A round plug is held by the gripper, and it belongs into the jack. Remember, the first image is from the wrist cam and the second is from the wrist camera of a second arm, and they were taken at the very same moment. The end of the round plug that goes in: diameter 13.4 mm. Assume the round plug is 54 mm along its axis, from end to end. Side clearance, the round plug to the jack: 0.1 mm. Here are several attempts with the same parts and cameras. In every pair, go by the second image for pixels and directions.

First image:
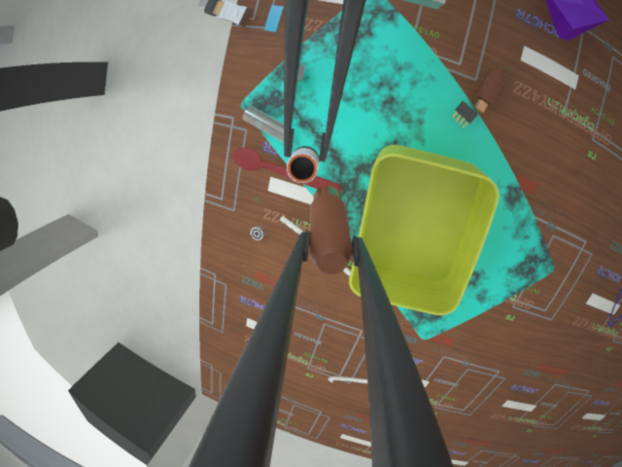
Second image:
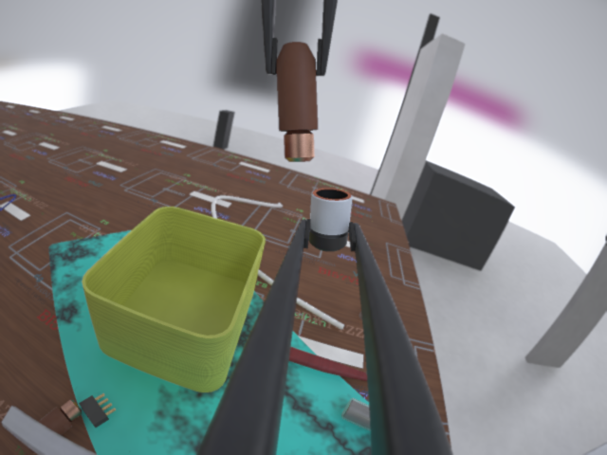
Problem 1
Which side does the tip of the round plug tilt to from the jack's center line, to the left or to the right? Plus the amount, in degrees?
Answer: Right, 5 deg
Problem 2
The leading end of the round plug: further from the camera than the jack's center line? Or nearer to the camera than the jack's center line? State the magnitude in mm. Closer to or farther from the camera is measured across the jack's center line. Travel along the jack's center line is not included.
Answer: Further, 10 mm
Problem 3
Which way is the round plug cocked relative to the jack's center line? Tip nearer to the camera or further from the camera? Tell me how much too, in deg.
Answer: Nearer, 10 deg
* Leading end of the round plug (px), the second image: (299, 161)
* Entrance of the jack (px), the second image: (332, 194)
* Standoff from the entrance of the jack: 11 mm

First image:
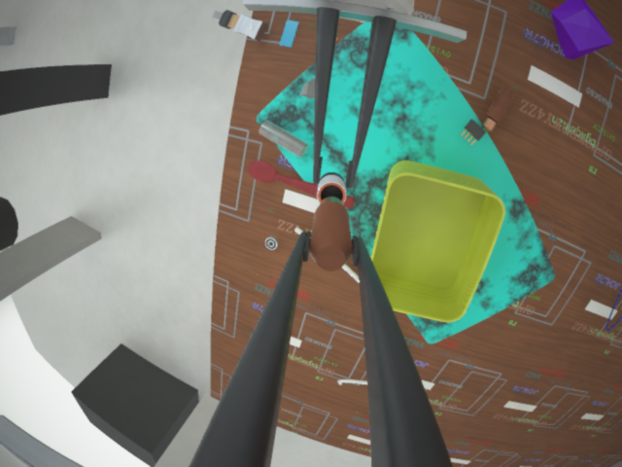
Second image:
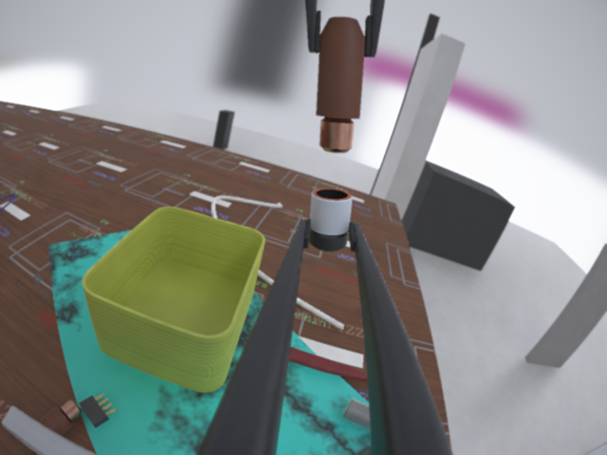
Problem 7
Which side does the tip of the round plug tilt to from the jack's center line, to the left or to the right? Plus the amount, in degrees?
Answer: 0 deg
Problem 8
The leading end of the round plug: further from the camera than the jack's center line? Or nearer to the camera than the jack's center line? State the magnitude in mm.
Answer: 0 mm
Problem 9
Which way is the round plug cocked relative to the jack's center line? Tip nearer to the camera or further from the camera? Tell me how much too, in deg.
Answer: 0 deg
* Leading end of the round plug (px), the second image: (335, 150)
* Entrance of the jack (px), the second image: (332, 194)
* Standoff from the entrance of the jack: 19 mm
